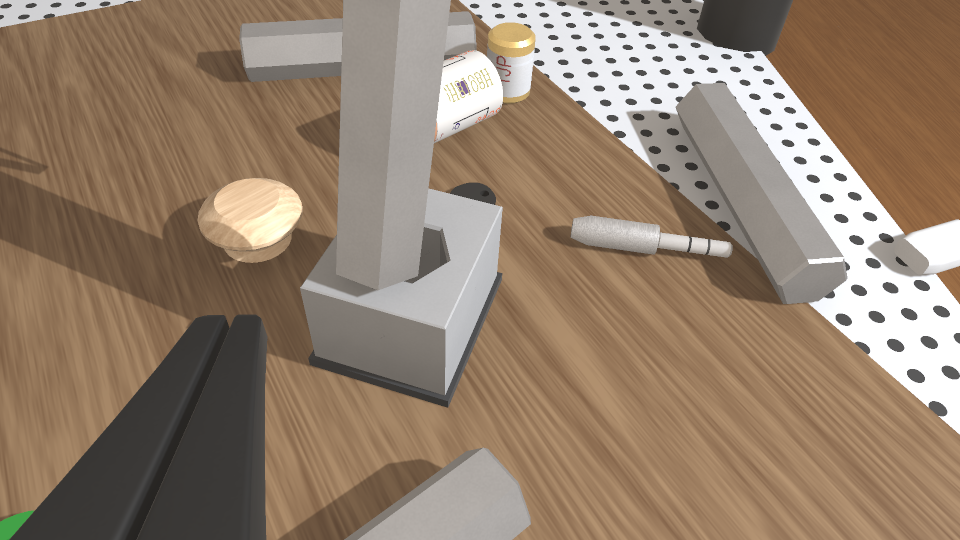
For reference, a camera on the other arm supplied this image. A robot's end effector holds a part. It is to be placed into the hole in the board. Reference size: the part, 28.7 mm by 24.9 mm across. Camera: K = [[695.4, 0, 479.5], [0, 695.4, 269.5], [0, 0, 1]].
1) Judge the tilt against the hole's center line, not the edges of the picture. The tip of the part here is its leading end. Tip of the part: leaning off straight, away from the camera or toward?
Toward
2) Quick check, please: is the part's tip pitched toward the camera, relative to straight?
Yes
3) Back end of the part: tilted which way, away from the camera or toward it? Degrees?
Away from the camera, 8°
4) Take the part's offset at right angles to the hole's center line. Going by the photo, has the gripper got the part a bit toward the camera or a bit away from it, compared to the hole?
A bit toward the camera, 8.4 mm.
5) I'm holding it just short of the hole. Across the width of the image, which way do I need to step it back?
To the right.
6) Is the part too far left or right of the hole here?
left
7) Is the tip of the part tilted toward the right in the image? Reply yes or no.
no
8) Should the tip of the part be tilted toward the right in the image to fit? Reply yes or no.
yes
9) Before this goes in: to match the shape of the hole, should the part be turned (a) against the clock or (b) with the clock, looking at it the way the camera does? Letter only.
a
